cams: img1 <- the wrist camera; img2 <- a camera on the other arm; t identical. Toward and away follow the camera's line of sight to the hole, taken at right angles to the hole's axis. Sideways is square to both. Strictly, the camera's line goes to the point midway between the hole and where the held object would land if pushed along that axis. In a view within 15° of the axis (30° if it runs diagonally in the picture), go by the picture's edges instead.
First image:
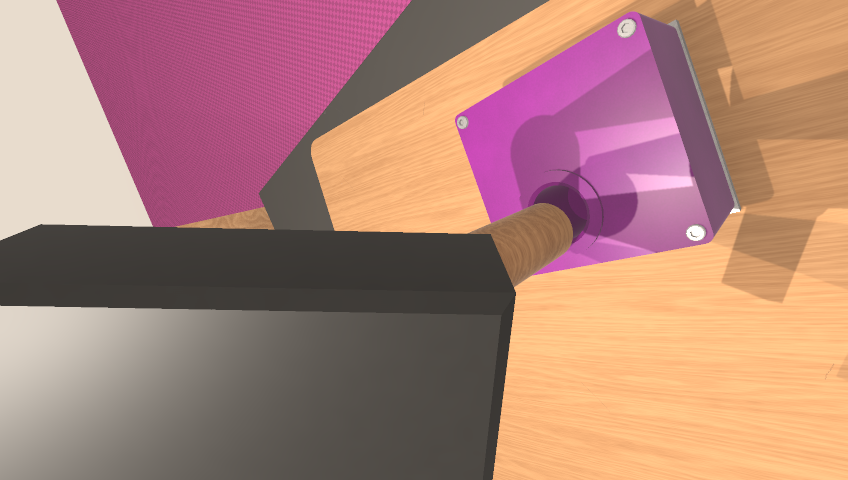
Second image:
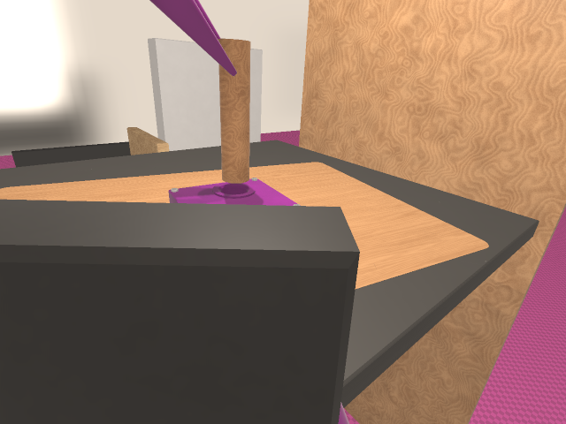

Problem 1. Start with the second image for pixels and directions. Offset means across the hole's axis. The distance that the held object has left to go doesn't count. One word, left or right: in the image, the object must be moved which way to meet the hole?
left

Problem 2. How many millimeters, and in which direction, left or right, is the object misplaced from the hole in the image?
1.9 mm, right

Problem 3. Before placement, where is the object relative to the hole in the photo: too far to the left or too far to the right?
It's too far to the right.

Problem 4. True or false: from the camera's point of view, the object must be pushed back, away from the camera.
False
